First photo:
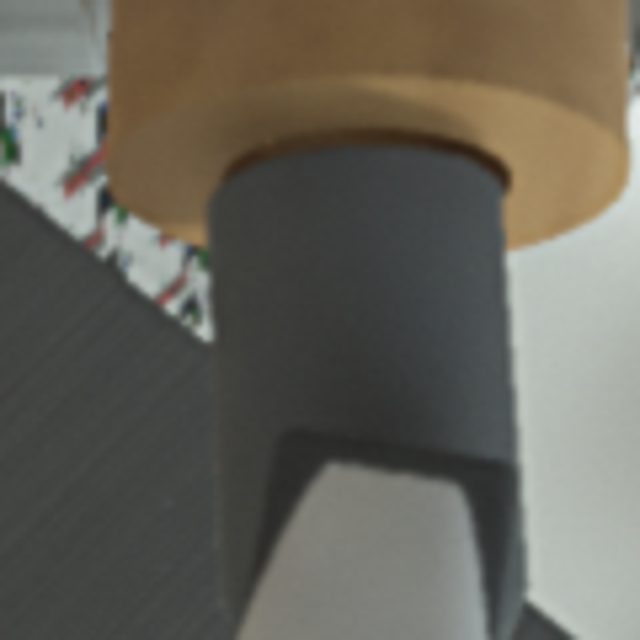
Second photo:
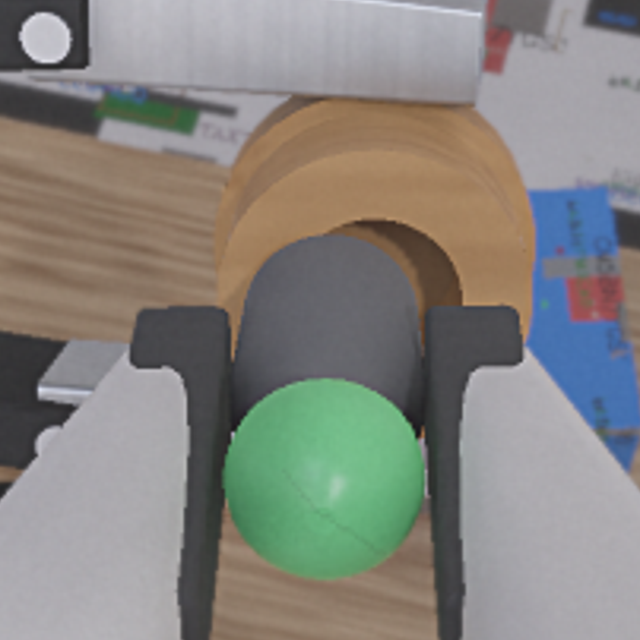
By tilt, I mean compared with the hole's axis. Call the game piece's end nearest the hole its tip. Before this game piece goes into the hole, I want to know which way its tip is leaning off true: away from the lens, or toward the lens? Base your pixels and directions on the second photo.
Away from the lens
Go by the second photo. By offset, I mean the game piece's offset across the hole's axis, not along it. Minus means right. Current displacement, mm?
3.7 mm
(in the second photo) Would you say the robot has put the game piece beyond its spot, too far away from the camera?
Yes
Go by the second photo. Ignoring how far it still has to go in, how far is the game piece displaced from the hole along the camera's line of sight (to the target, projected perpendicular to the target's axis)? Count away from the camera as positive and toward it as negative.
+0.7 mm
